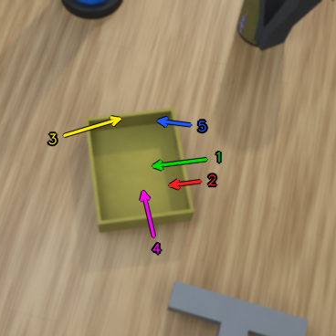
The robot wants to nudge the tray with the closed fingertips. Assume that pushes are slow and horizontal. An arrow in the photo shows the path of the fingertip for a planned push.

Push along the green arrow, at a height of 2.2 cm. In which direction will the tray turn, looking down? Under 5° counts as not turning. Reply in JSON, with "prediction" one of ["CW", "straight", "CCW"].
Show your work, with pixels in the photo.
The push goes from (205, 159) to (153, 166).
In the photo, it goes mostly left.
The center of mass is at (137, 170).
The push's line passes through the center of mass.
Pushing left, through the center of mass, slides it with almost no turn.
Answer: {"prediction": "straight"}
